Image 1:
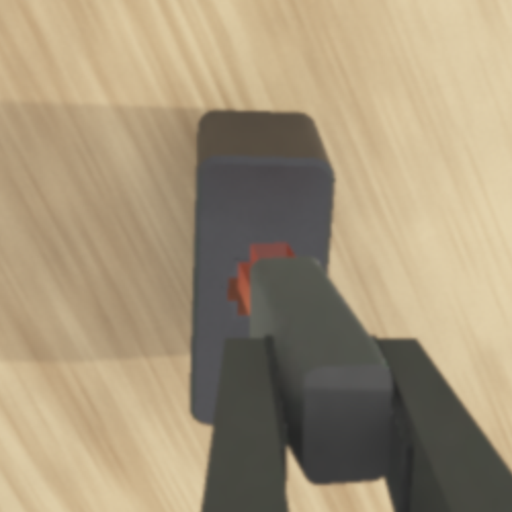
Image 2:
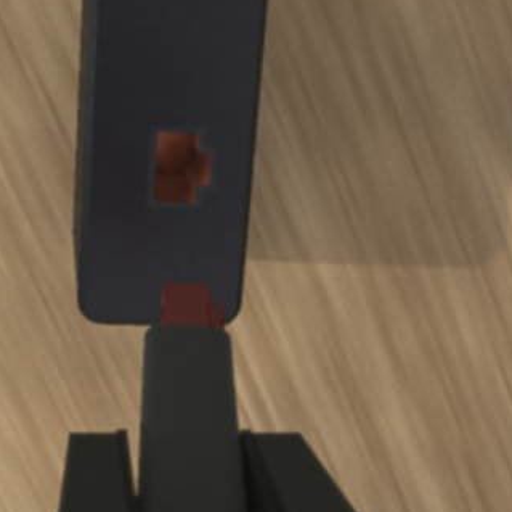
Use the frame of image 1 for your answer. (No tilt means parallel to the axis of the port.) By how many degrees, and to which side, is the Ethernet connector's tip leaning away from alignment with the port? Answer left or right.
7 degrees, left
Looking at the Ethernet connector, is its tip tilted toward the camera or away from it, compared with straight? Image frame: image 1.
away
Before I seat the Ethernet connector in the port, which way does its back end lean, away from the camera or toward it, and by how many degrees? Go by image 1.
Toward the camera, by 6 degrees.
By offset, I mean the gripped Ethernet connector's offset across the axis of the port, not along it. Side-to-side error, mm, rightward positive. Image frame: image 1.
3 mm
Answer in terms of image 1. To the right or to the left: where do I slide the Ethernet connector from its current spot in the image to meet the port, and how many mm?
To the left, 3 mm
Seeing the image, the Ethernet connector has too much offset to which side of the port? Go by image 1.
The right
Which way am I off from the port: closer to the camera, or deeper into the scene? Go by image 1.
Closer to the camera.
